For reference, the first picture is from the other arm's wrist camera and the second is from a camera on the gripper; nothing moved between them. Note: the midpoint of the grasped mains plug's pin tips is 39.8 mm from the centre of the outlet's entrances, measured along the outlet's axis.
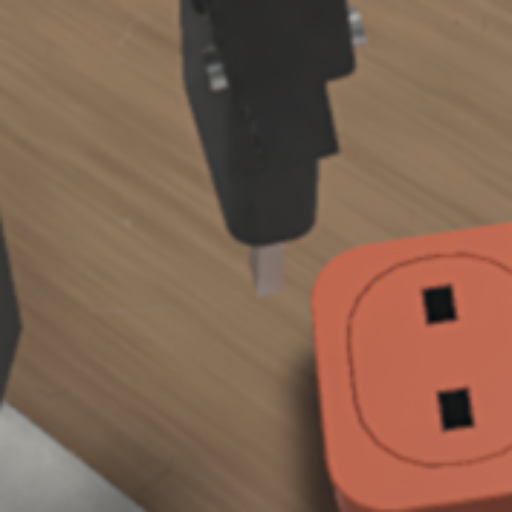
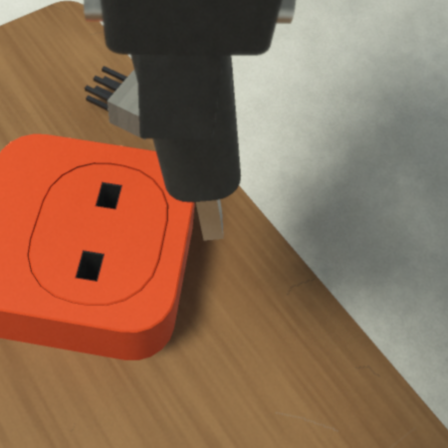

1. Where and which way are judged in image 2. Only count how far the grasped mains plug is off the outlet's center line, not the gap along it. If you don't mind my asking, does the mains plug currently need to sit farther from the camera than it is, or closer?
farther

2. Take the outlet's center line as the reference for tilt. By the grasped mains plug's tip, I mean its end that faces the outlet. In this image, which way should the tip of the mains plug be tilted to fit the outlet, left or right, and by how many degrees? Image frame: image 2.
Left, 9 degrees

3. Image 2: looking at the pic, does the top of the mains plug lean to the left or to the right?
left

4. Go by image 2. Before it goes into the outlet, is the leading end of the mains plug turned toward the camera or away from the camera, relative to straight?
toward

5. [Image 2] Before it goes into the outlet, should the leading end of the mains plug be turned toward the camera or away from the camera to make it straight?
away

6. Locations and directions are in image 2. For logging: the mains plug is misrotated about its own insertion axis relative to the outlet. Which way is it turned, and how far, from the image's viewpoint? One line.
counterclockwise 10 degrees

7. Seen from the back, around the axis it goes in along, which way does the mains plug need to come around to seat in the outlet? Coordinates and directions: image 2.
Clockwise
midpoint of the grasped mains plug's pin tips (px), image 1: (248, 224)
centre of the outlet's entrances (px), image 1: (447, 355)
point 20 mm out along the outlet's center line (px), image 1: (438, 295)
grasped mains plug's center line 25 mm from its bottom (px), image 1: (248, 128)
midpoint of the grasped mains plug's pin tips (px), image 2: (211, 184)
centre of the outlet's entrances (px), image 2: (99, 229)
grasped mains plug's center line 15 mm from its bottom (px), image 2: (203, 139)
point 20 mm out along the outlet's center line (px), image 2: (94, 189)
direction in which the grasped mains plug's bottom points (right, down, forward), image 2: [0.14, 0.59, 0.80]
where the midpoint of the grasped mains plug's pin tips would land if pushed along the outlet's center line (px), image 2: (201, 267)
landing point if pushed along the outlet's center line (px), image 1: (286, 349)

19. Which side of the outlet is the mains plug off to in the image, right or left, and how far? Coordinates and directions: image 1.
Left, 28 mm

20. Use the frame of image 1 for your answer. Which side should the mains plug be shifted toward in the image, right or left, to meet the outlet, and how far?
Right, 28 mm
